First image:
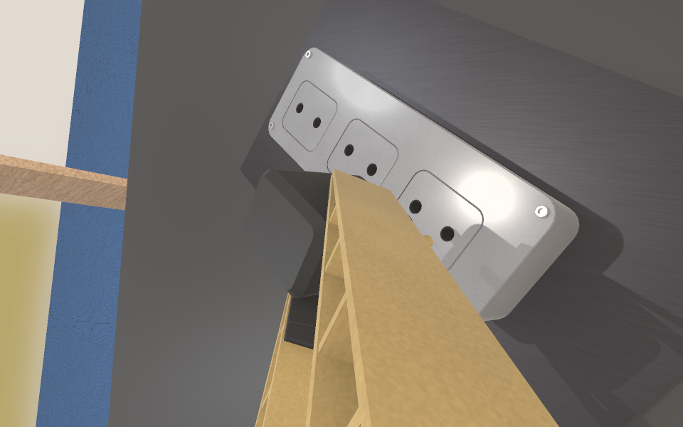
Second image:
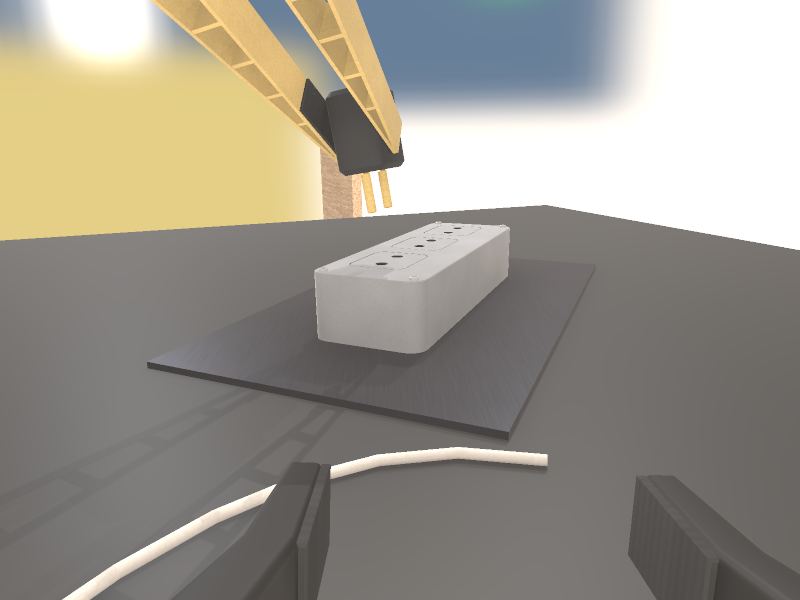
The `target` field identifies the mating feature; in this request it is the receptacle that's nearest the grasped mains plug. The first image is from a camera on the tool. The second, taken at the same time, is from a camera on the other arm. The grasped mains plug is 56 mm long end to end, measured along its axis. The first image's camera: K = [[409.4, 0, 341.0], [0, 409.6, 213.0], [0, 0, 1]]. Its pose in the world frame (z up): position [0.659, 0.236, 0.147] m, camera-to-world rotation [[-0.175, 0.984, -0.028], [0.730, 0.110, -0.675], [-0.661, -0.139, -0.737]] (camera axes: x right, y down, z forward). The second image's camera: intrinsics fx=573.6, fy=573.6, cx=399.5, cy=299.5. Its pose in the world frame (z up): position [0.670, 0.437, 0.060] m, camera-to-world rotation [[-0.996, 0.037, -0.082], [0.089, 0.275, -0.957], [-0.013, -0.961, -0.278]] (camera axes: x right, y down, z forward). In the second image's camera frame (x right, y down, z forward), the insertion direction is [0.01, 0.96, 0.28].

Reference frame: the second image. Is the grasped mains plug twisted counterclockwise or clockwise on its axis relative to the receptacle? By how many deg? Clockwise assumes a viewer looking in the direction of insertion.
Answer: 2° counterclockwise

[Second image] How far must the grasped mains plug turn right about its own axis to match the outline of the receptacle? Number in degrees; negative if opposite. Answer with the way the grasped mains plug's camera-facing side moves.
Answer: -2

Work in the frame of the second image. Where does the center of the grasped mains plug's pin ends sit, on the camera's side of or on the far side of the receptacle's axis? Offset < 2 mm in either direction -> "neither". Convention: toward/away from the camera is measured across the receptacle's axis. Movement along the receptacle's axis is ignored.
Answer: Camera's side

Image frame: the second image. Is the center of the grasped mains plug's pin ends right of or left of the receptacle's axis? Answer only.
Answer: Left

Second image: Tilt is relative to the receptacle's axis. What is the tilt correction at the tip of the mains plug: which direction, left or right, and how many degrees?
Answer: Left, 9°

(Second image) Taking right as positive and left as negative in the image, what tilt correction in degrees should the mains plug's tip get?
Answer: -9°

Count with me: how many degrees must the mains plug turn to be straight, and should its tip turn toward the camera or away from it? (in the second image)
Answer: 3 degrees, away from the camera.

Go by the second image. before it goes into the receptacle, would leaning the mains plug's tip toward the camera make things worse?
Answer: yes

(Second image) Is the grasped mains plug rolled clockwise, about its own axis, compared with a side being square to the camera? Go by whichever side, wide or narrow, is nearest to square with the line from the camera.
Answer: Yes
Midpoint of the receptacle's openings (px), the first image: (430, 219)
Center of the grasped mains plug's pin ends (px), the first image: (409, 225)
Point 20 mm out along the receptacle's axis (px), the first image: (404, 213)
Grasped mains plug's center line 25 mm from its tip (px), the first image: (359, 227)
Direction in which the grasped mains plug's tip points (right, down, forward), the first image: [0.73, -0.01, 0.69]
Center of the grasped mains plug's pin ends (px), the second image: (380, 210)
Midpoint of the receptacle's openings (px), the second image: (389, 260)
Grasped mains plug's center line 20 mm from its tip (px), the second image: (373, 168)
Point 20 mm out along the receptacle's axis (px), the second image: (388, 220)
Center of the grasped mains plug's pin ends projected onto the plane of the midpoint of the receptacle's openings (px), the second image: (381, 263)
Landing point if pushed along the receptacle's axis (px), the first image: (445, 233)

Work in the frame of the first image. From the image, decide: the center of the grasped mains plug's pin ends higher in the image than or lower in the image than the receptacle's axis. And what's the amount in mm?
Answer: 3.9 mm lower

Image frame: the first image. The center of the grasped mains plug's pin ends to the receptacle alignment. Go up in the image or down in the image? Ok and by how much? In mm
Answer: 3.9 mm up
